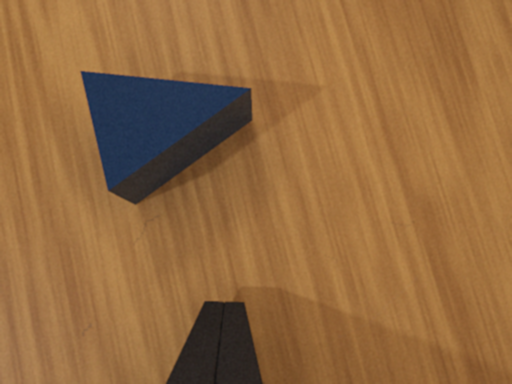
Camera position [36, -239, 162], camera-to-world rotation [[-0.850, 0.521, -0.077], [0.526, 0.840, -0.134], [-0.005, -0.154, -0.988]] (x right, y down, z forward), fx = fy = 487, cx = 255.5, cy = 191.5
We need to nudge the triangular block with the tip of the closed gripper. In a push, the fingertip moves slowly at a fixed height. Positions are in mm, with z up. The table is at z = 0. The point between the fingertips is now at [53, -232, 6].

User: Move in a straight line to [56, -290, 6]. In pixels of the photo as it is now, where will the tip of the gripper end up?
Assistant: [124, 165]

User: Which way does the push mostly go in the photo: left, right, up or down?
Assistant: up

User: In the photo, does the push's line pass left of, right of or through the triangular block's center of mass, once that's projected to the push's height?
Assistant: Left of it

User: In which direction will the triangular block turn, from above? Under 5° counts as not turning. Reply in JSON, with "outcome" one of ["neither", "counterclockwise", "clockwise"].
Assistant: {"outcome": "clockwise"}

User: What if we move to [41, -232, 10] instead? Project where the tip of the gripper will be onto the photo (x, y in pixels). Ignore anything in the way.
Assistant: [257, 297]
